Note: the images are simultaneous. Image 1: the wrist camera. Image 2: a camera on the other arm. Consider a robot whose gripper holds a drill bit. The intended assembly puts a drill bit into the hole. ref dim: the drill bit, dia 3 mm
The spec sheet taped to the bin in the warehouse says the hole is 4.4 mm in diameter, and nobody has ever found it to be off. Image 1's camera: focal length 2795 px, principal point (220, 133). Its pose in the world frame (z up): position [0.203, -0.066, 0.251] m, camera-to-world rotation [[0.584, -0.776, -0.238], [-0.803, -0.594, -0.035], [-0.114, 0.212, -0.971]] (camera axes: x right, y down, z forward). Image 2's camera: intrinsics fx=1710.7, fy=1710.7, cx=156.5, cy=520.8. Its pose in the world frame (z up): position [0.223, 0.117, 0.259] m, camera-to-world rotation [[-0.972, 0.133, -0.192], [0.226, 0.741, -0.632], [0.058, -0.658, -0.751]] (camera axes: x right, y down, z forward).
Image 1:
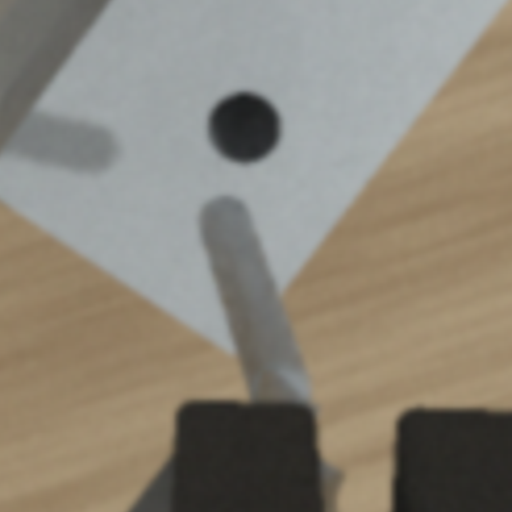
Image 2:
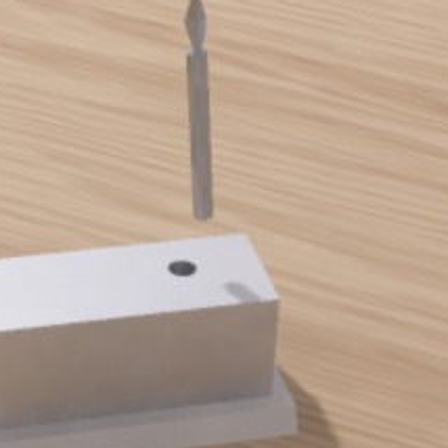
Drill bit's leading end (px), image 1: (223, 219)
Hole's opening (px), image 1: (244, 127)
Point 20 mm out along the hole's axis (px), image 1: (247, 240)
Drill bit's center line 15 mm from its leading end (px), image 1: (255, 314)
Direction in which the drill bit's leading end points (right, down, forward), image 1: [-0.11, -0.29, 0.95]
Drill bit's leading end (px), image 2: (203, 217)
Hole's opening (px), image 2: (182, 268)
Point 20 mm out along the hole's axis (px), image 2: (187, 148)
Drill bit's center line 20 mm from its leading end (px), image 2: (198, 88)
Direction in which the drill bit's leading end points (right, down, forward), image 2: [0.05, 0.80, 0.60]
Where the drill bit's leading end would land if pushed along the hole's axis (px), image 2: (201, 263)
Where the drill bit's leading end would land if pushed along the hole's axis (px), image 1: (223, 175)
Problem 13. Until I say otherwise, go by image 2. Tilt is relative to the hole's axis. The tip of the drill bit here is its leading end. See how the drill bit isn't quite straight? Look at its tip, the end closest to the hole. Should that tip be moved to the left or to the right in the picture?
Left
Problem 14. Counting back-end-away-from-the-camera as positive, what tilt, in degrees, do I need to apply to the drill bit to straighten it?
-3.9 degrees
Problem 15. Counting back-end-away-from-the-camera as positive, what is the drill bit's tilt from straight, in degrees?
3.9 degrees
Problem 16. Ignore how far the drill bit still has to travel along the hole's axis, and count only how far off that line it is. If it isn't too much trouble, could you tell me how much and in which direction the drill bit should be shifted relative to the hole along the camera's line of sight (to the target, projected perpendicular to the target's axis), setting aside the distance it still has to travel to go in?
1.5 mm toward the camera
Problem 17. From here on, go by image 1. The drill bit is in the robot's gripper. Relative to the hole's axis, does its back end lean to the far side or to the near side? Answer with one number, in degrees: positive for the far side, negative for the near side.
0.2
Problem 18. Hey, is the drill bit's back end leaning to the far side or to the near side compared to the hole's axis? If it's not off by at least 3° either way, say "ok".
ok
